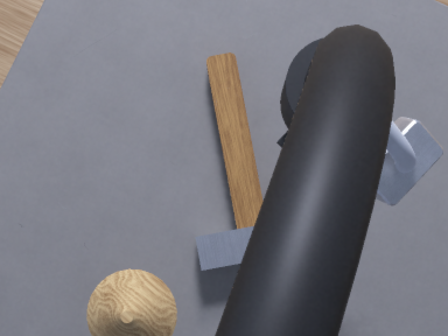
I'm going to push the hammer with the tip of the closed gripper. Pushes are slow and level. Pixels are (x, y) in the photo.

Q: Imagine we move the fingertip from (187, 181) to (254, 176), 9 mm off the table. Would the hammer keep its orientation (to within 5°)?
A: No
